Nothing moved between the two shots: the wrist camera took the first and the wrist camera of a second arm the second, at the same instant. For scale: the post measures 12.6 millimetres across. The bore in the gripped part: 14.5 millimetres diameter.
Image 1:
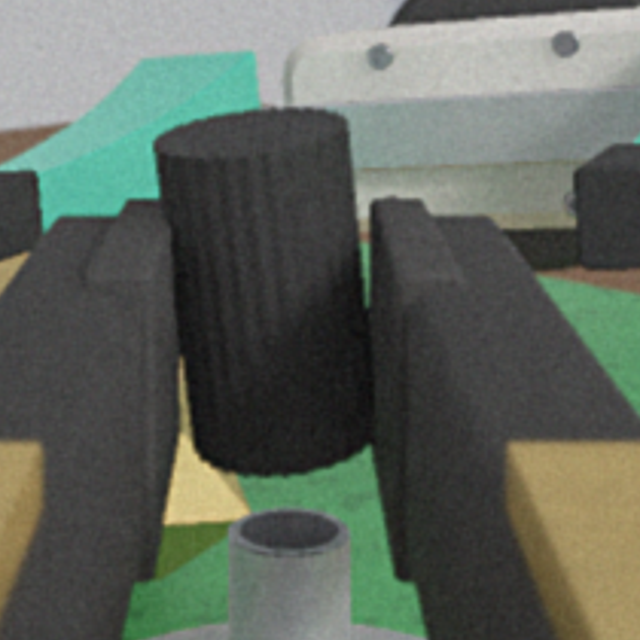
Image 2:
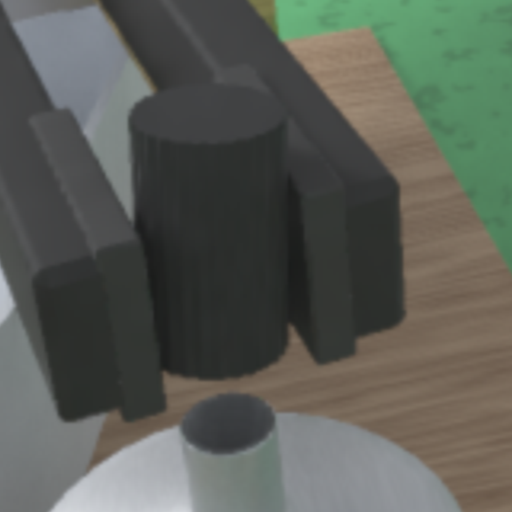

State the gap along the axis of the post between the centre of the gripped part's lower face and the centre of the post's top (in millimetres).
11.0

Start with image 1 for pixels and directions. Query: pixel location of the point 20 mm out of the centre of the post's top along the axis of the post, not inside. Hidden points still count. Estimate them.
[289, 338]

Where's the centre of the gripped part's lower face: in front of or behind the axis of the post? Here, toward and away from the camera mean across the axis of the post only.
in front

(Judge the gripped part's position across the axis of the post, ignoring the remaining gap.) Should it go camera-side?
No.

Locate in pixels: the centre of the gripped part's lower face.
[286, 434]

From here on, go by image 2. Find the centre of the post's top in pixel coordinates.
[228, 422]

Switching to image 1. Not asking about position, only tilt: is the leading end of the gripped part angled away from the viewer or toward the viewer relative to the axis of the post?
away

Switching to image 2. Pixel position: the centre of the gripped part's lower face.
[215, 342]

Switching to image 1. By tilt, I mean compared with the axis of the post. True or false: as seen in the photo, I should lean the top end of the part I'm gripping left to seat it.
False

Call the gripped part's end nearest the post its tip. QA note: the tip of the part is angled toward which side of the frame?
Right

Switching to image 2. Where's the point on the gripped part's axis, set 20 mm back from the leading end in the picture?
[210, 198]

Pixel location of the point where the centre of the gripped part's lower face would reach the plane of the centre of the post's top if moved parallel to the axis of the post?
[223, 409]

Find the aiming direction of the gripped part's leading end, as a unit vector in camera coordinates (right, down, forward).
[0.00, 0.91, 0.42]

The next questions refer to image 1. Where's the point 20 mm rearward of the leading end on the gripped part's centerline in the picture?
[263, 243]

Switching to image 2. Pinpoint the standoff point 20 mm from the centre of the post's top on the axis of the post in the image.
[212, 297]

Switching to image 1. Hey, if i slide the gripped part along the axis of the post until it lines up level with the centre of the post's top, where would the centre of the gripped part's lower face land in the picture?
[286, 540]

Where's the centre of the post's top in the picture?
[289, 529]

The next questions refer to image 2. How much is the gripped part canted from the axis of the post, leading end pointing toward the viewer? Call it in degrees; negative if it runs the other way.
7

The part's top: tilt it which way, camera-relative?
Toward the camera.
